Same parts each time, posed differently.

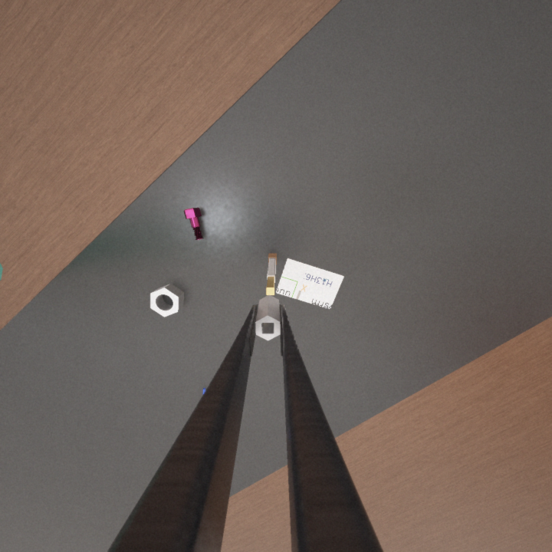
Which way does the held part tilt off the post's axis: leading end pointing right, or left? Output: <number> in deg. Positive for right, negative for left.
0.0
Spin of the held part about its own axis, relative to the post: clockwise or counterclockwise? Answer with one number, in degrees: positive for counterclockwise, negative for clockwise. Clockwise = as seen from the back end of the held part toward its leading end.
0.0
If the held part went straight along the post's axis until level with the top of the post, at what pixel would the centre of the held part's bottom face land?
(270, 291)
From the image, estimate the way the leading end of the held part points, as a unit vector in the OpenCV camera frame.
[0.00, -0.28, 0.96]
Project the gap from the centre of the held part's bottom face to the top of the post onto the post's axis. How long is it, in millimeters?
28 mm

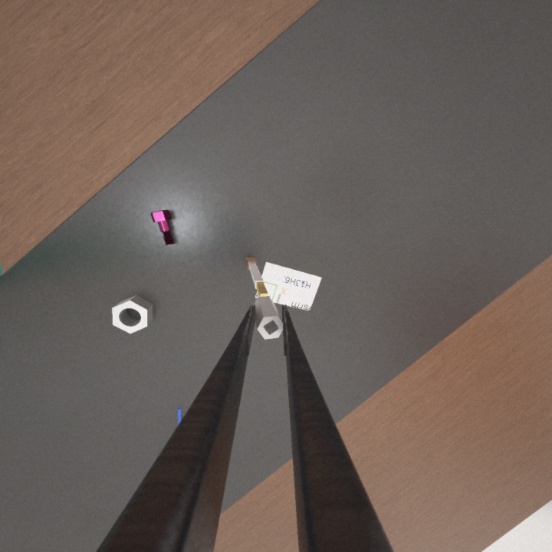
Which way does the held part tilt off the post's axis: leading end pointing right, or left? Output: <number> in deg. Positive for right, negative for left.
0.0
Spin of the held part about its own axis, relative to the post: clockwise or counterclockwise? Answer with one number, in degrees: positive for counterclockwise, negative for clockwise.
31.0
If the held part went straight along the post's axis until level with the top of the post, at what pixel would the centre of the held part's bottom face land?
(260, 296)
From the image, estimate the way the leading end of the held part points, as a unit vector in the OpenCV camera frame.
[-0.18, -0.26, 0.95]
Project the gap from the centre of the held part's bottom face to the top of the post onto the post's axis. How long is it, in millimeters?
17 mm

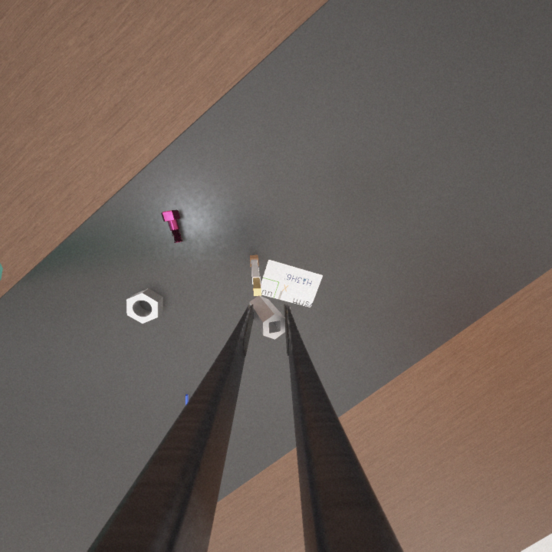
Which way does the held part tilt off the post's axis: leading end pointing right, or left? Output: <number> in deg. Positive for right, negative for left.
-13.0
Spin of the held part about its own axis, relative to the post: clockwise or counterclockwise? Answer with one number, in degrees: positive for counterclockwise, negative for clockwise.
0.0
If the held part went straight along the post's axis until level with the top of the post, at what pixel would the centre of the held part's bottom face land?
(257, 289)
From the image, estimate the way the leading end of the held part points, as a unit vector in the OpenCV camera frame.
[-0.33, -0.25, 0.91]
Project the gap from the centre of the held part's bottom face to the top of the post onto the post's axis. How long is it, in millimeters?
33 mm

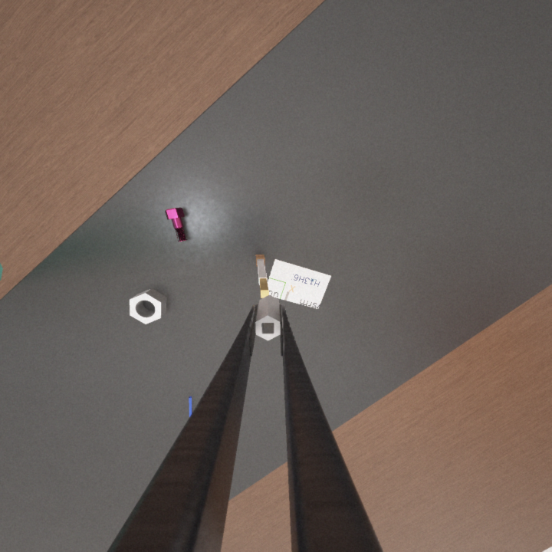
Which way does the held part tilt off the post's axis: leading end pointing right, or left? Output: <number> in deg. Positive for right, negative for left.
5.4
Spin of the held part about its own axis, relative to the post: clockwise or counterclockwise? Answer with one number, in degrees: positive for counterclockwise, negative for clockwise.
0.0
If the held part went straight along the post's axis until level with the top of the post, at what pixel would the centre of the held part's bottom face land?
(267, 293)
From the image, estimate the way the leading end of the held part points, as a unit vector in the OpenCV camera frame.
[0.00, -0.28, 0.96]
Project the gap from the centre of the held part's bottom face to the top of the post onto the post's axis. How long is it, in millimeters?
22 mm

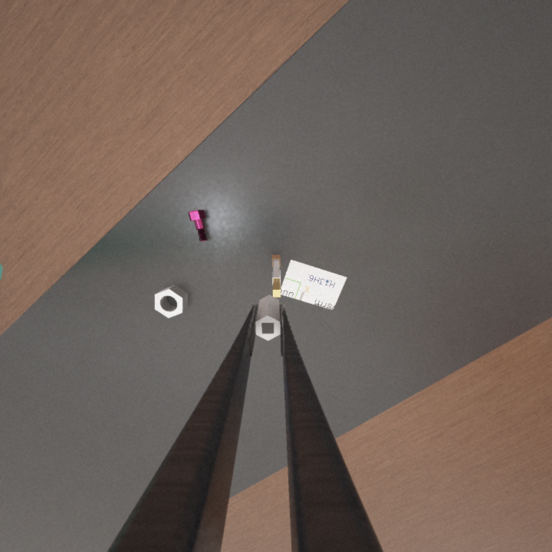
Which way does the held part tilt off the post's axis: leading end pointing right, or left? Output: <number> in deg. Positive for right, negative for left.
0.1
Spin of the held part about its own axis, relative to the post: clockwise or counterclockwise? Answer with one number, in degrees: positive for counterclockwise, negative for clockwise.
0.0
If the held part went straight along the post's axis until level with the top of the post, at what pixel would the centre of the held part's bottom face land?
(270, 290)
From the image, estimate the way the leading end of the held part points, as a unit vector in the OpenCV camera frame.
[0.00, -0.28, 0.96]
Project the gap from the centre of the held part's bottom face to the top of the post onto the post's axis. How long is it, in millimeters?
30 mm

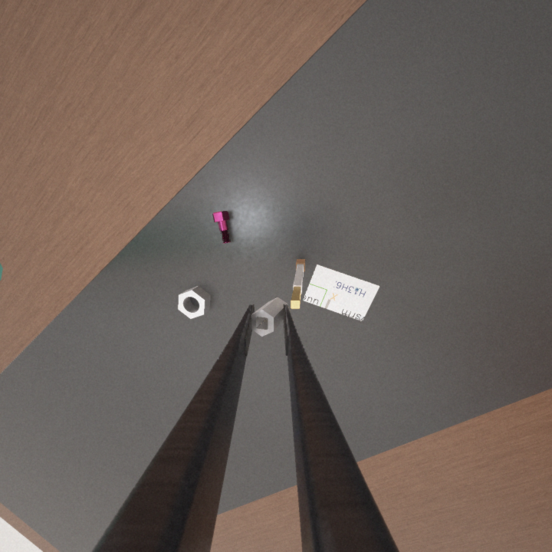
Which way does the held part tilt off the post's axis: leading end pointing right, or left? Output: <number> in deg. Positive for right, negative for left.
9.7
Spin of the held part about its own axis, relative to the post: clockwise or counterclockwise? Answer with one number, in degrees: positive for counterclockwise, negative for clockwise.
0.0
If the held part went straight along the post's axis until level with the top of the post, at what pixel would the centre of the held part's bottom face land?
(279, 301)
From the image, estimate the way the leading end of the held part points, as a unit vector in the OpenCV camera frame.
[0.28, -0.13, 0.95]
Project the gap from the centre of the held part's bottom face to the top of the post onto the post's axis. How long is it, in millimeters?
12 mm

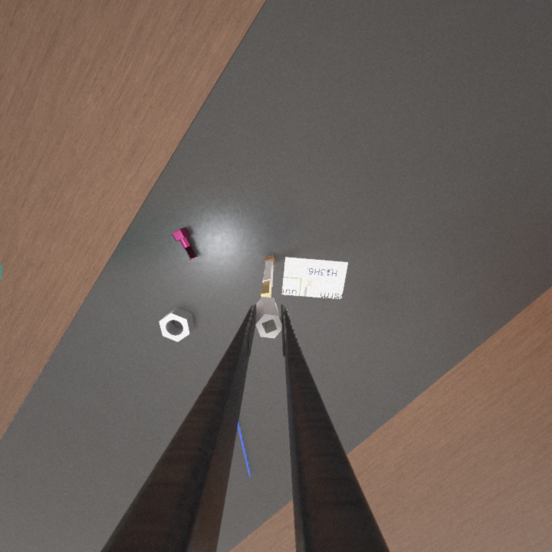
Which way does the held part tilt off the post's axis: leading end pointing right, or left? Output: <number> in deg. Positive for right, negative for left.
-4.8
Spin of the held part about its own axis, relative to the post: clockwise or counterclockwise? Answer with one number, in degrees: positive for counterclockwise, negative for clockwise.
6.7
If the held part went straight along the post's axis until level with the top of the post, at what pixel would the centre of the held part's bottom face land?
(267, 296)
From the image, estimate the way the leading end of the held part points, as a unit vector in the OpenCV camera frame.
[-0.09, -0.22, 0.97]
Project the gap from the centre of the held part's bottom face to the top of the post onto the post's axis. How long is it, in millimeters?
18 mm

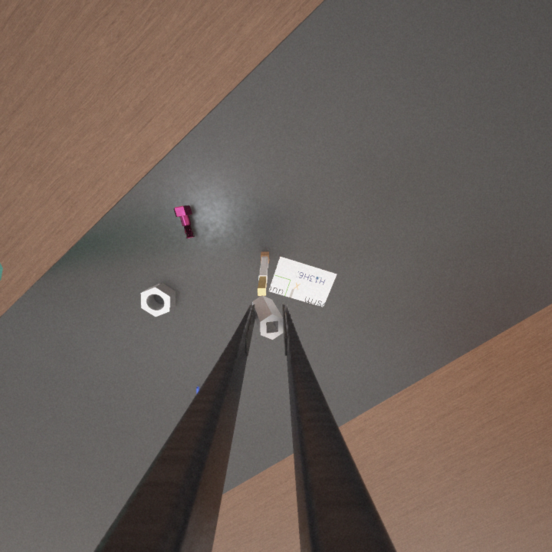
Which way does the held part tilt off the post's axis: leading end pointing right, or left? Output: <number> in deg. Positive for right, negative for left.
-11.2
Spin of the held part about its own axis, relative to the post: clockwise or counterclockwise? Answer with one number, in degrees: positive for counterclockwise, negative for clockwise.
0.0
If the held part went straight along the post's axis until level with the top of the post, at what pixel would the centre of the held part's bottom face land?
(263, 292)
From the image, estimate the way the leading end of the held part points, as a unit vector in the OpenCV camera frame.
[-0.22, -0.25, 0.94]
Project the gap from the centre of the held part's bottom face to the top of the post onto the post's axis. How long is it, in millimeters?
26 mm
